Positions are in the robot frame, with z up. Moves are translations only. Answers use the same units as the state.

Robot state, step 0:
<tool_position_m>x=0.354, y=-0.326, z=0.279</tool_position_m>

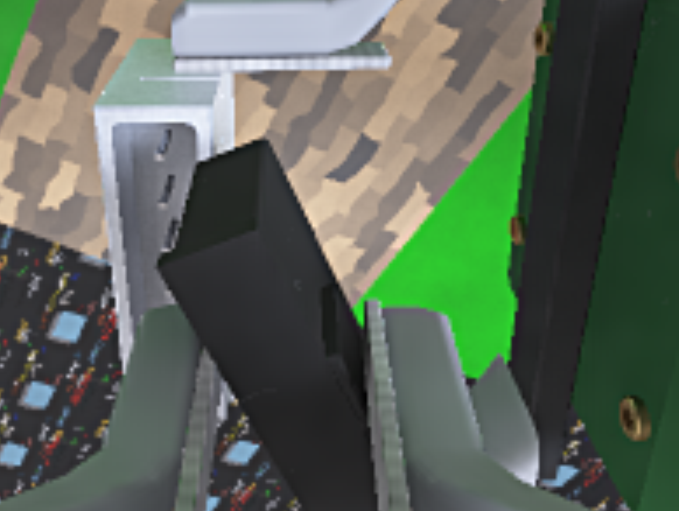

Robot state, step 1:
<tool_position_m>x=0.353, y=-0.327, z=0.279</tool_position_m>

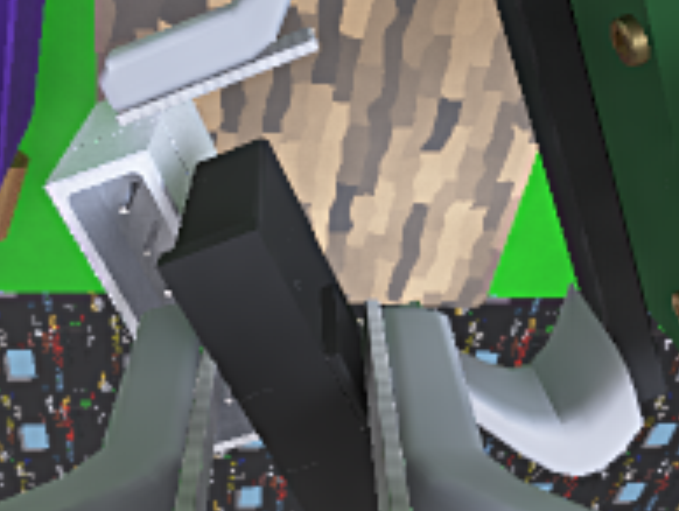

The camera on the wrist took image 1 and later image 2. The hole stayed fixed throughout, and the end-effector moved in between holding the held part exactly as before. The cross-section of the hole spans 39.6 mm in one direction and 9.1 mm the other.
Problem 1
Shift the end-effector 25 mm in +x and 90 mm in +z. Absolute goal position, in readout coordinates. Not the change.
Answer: x=0.378, y=-0.327, z=0.369

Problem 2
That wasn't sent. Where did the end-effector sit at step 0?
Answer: x=0.354, y=-0.326, z=0.279
